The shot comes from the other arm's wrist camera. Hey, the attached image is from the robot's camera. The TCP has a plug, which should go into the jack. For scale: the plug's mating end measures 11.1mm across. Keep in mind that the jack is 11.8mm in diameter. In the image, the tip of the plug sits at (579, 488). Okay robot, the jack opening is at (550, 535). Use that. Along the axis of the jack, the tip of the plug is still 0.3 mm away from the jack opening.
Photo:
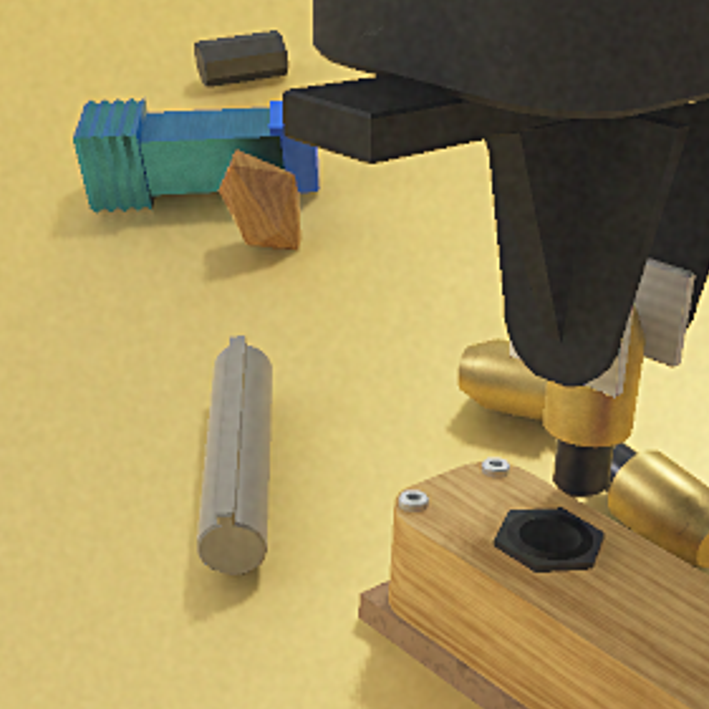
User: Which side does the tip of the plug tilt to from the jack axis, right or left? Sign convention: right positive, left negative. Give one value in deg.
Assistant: 2
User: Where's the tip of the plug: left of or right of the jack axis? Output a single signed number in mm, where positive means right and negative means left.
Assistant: 4.2
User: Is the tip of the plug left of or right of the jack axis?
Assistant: Right
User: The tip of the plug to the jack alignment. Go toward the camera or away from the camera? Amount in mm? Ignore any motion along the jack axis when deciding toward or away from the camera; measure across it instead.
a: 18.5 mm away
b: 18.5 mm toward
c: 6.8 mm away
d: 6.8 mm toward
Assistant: b
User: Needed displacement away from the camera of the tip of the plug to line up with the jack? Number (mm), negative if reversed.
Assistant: -18.5
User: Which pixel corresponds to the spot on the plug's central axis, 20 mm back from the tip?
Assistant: (591, 396)
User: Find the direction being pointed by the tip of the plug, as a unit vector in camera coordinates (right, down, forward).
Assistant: [-0.09, 0.80, 0.59]
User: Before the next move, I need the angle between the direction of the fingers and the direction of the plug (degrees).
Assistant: 2°
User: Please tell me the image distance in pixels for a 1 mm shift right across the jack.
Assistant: 5.4
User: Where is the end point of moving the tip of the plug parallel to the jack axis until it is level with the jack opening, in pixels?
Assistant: (579, 489)
